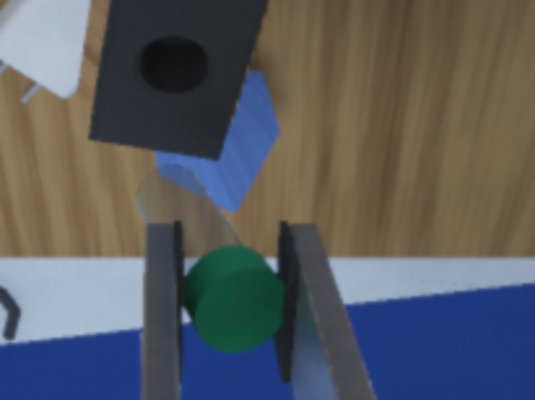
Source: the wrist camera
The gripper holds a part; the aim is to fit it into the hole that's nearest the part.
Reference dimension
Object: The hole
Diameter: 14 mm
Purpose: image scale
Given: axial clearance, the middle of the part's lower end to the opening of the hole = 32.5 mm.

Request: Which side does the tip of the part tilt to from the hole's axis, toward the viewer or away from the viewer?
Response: Away
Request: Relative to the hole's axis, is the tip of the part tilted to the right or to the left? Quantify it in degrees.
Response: 17° left
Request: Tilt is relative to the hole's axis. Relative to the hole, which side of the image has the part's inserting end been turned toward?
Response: Left
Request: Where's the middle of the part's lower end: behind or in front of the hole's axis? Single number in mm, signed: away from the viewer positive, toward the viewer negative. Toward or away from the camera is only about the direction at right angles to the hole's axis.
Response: 2.2
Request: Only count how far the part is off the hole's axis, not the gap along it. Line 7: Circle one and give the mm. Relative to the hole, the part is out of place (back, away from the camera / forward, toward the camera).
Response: Back, away from the camera, 2.2 mm
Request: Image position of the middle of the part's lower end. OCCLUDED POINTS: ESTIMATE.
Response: (167, 193)
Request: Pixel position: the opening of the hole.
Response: (173, 69)
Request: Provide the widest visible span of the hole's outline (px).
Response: 71
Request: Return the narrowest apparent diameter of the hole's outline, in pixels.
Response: 58
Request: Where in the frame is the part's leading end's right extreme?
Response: (196, 191)
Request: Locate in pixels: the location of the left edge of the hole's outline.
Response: (138, 67)
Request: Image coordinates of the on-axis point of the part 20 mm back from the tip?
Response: (201, 247)
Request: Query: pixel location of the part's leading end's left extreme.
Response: (137, 195)
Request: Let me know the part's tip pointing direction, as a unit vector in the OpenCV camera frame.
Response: [-0.25, -0.50, 0.83]
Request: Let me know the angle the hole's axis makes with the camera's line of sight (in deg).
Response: 37
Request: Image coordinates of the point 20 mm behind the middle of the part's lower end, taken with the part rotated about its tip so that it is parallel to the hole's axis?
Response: (162, 278)
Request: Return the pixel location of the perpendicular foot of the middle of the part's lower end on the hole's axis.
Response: (167, 184)
